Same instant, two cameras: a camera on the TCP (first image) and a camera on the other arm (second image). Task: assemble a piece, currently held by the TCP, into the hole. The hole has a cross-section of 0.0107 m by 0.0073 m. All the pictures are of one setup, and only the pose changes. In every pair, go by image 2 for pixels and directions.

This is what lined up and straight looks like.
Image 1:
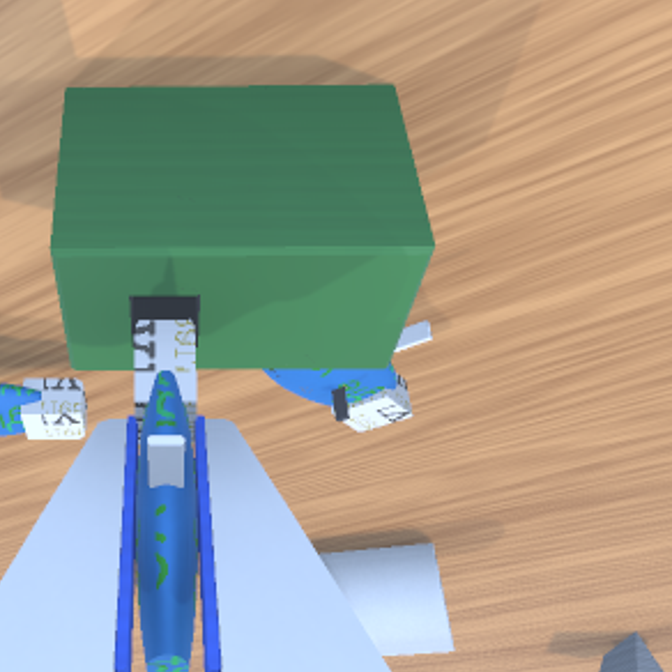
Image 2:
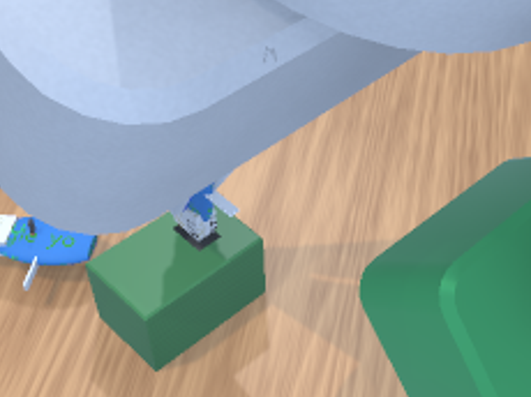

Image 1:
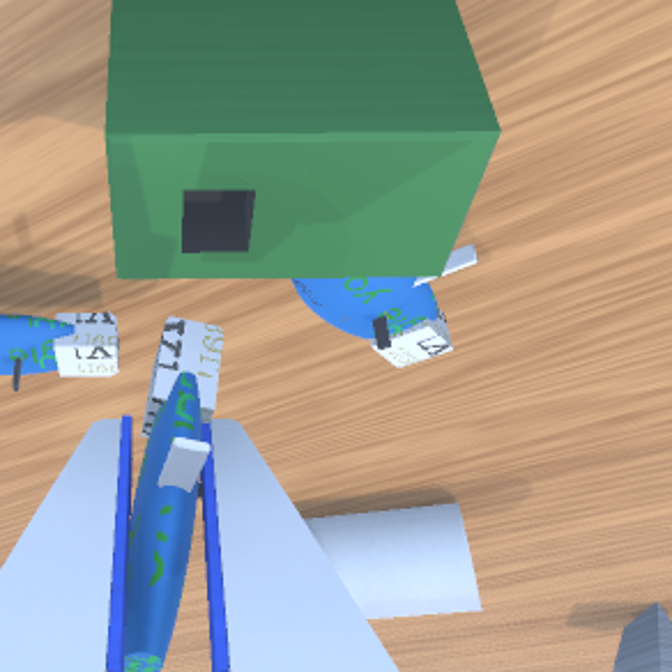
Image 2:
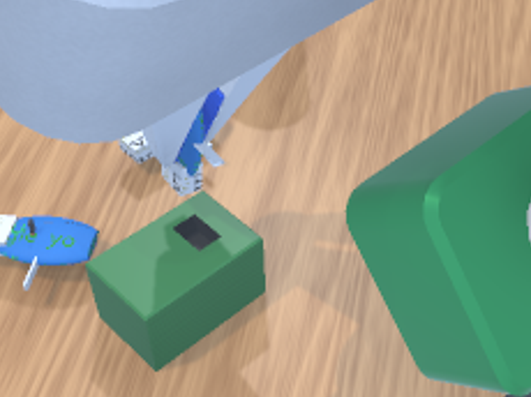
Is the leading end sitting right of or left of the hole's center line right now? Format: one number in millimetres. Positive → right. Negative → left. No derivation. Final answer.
-2.2

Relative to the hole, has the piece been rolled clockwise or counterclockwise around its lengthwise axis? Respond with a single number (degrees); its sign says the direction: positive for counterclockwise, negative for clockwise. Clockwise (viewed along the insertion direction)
-8.5
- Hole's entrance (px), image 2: (196, 232)
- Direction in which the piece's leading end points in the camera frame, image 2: [-0.18, 0.73, 0.66]

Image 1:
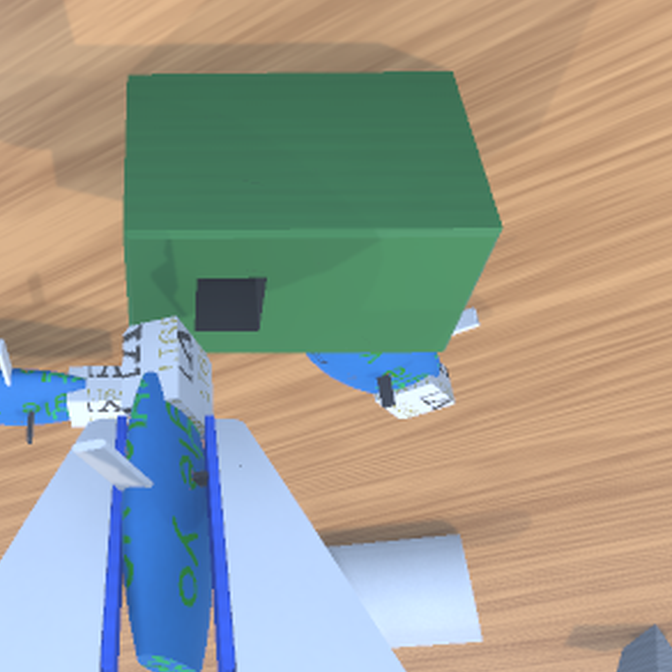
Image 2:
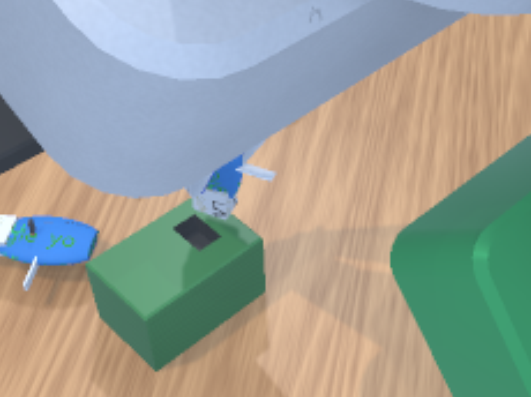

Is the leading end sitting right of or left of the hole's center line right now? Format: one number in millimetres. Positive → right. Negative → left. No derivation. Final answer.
5.4

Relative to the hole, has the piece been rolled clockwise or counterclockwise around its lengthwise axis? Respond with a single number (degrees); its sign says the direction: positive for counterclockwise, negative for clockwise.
23.1
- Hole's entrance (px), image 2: (196, 232)
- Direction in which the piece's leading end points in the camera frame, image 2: [-0.09, 0.66, 0.75]
